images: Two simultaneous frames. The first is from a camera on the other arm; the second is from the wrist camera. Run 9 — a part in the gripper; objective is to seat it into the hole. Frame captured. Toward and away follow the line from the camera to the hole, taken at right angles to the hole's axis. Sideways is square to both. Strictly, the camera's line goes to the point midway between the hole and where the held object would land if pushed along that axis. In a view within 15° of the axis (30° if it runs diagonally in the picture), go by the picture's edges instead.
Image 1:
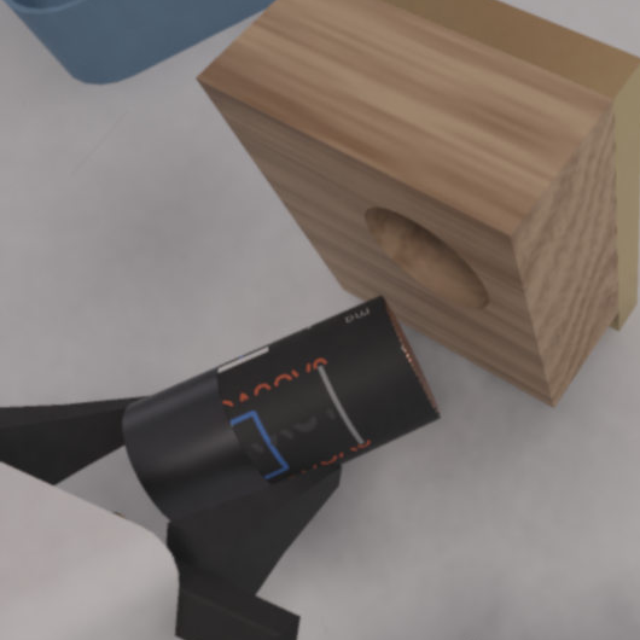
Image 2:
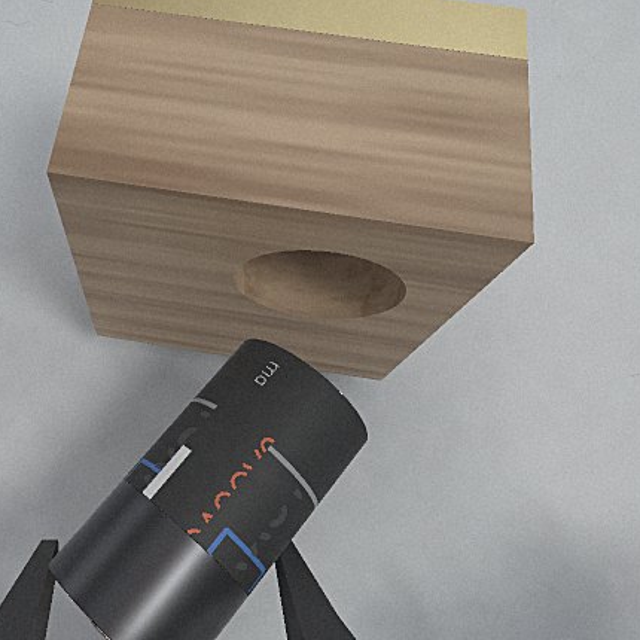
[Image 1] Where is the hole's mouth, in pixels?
[427, 261]
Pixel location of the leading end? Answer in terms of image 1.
[412, 356]
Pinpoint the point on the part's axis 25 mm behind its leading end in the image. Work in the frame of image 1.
[314, 400]
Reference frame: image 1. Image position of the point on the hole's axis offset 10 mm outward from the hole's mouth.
[400, 294]
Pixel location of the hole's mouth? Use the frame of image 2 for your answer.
[317, 287]
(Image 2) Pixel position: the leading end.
[303, 391]
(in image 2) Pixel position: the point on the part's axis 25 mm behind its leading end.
[229, 480]
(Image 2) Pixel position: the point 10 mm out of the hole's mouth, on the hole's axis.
[313, 334]
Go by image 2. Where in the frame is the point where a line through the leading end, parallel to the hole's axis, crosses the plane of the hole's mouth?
[309, 320]
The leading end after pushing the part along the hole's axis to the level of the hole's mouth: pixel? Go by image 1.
[451, 305]
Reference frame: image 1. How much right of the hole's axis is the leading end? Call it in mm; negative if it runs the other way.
+11
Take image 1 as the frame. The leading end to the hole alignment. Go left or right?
left
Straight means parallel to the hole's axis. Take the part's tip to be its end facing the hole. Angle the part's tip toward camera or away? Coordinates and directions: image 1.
away
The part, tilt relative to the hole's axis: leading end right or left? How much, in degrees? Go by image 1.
27.9° right
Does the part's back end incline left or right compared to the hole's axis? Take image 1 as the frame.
left
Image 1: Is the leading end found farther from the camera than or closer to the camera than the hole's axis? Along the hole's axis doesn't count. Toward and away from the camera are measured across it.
farther
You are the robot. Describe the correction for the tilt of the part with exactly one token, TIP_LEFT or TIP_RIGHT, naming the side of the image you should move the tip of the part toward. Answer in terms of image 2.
TIP_LEFT
